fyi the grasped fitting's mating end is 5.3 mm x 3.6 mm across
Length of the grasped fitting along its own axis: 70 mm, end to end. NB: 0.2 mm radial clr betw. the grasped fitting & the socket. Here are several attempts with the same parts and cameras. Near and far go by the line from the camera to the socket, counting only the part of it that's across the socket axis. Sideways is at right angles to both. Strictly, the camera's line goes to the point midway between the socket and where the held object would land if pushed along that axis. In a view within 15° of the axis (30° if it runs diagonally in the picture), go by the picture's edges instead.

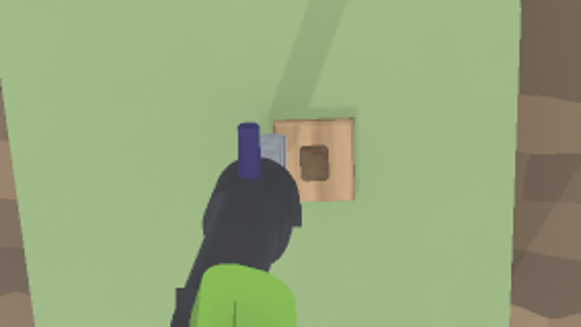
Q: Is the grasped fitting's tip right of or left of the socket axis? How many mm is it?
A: 5.8 mm left
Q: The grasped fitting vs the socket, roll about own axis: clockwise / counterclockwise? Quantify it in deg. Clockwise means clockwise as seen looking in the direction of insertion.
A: 1.2° clockwise
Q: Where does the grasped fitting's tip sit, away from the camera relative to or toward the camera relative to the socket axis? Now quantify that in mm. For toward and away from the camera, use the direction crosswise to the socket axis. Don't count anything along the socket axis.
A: 2.4 mm toward
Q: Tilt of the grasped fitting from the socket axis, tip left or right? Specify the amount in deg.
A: 7.2° right
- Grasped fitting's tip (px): (273, 150)
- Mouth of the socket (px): (314, 163)
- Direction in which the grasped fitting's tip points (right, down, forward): [0.15, -0.40, 0.90]

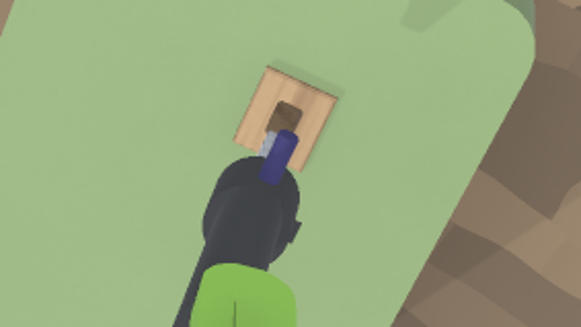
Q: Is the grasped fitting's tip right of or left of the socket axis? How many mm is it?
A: 0.1 mm left
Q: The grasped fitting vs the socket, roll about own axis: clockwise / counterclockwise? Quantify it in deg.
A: 0.0°
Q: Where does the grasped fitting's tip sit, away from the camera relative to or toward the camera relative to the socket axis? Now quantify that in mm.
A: 0.1 mm away
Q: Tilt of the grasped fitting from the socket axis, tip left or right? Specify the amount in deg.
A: 0.0°
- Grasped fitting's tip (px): (273, 150)
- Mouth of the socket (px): (283, 121)
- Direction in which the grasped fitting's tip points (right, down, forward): [0.15, -0.40, 0.90]

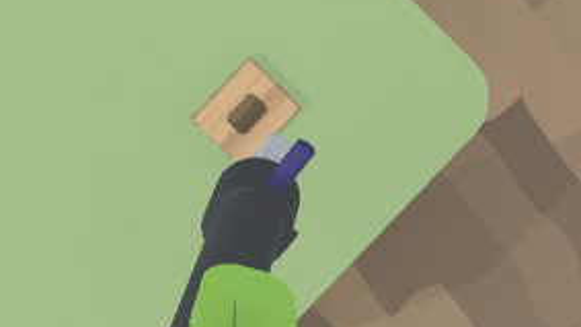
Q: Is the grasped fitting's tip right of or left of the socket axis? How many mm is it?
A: 1.5 mm right
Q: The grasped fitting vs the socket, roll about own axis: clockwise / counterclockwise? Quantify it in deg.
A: 8.6° counterclockwise
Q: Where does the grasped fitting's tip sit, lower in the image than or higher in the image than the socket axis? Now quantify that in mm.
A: 2.9 mm lower
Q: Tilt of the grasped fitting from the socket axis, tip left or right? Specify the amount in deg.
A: 14.5° right
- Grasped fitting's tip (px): (273, 151)
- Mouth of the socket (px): (247, 113)
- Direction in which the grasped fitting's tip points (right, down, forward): [0.15, -0.40, 0.90]

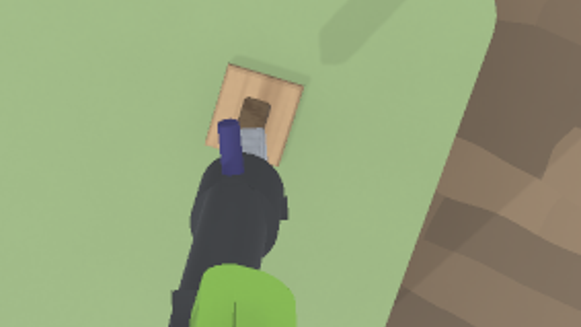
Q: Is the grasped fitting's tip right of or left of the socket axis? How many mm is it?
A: 1.0 mm right
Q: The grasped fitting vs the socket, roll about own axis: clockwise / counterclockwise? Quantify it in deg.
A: 20.7° counterclockwise
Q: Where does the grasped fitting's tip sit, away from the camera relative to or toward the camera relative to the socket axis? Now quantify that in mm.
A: 1.3 mm away
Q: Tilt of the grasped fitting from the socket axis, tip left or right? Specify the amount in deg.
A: 0.0°
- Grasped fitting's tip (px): (253, 145)
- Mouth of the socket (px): (253, 117)
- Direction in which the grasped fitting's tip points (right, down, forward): [0.10, -0.42, 0.90]

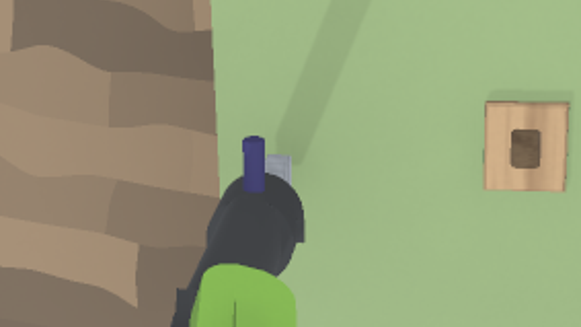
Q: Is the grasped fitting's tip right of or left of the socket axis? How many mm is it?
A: 33.1 mm left
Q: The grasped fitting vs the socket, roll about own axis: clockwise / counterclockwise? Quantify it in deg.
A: 1.3° clockwise
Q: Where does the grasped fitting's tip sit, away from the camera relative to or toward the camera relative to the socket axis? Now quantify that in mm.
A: 9.1 mm away
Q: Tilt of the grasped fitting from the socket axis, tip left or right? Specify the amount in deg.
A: 1.5° right
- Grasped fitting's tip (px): (279, 171)
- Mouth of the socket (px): (525, 148)
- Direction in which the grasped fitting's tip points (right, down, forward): [0.16, -0.35, 0.92]

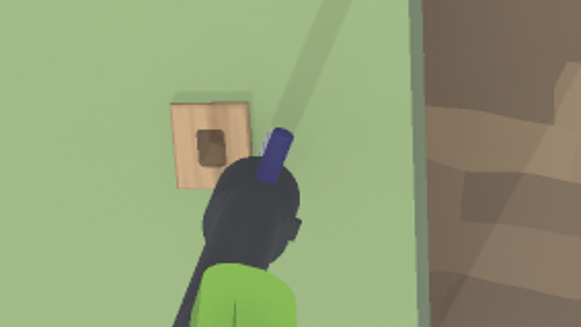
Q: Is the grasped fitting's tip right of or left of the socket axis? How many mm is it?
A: 8.2 mm right
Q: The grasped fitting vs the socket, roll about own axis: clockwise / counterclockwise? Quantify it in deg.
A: 23.5° clockwise
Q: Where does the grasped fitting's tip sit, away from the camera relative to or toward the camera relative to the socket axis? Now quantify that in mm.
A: 3.8 mm toward
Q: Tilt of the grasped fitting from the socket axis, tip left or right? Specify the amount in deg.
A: 0.0°
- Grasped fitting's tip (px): (273, 150)
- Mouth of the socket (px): (211, 148)
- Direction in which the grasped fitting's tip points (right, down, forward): [0.15, -0.40, 0.90]

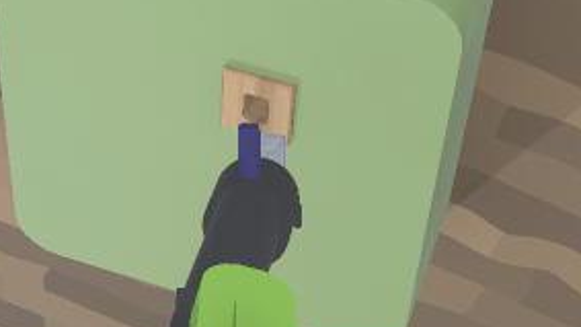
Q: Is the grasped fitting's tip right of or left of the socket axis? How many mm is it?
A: 4.8 mm right
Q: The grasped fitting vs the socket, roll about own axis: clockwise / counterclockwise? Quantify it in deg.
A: 9.7° counterclockwise
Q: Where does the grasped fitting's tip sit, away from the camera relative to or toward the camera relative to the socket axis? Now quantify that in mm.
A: 9.2 mm toward
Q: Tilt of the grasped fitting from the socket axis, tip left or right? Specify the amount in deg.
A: 1.5° left
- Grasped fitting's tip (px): (273, 150)
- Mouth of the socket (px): (255, 109)
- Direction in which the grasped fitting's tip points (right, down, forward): [0.15, -0.40, 0.90]

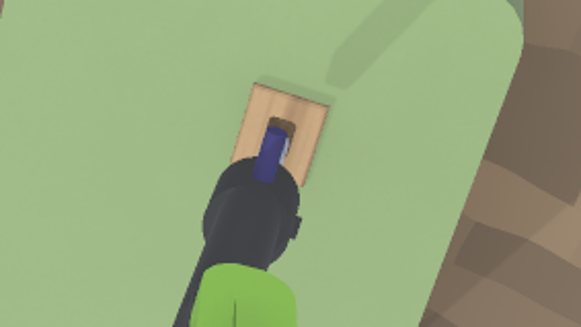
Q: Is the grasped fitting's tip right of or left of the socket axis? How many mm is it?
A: 0.0 mm
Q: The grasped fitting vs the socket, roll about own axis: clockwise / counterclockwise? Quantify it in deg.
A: 0.0°
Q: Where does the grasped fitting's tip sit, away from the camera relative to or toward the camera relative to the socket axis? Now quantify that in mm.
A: 0.0 mm
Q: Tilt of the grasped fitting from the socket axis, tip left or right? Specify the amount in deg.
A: 0.0°
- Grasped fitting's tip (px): (273, 150)
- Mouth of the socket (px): (278, 137)
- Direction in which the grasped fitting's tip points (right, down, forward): [0.15, -0.40, 0.90]
